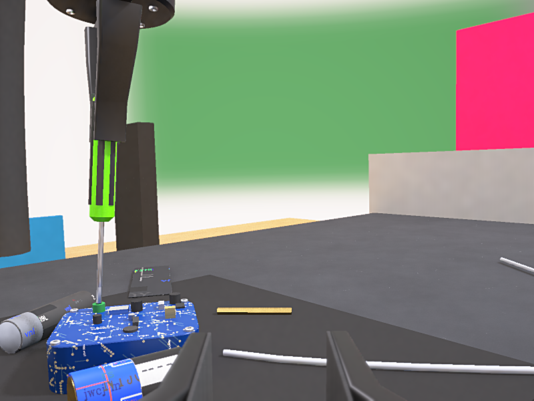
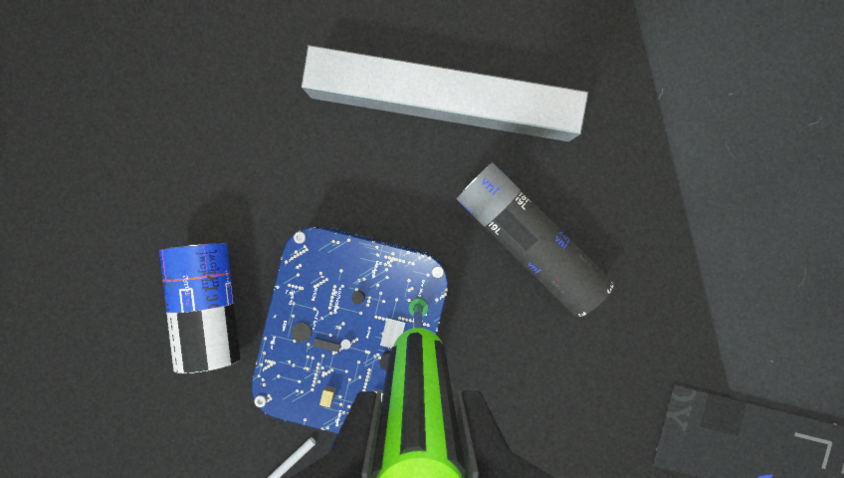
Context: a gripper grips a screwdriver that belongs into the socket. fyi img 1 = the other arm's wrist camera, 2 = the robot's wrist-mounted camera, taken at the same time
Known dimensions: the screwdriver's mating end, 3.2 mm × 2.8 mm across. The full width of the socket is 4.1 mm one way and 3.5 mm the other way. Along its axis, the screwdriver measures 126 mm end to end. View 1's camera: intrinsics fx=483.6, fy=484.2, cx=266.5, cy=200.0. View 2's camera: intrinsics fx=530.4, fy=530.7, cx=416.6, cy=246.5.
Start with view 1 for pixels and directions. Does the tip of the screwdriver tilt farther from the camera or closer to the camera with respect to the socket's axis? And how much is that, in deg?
closer, 2°
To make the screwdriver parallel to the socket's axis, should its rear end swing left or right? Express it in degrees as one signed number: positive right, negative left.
-5
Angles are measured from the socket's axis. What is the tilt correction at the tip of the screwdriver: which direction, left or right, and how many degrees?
Right, 5°
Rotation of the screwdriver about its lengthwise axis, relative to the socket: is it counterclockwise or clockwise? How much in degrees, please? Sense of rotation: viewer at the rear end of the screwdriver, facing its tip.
Can't tell exactly from this view: probably between 7° clockwise and 22° counterclockwise. A closer look or another angle would help.
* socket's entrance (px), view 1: (98, 303)
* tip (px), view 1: (98, 303)
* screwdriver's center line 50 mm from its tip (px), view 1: (101, 221)
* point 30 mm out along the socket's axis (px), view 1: (95, 254)
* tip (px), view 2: (417, 308)
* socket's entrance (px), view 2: (418, 308)
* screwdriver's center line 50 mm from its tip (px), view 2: (418, 350)
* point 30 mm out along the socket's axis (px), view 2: (416, 322)
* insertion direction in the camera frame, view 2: [0.02, -0.03, 1.00]
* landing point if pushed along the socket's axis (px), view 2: (417, 308)
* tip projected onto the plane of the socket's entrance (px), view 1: (98, 303)
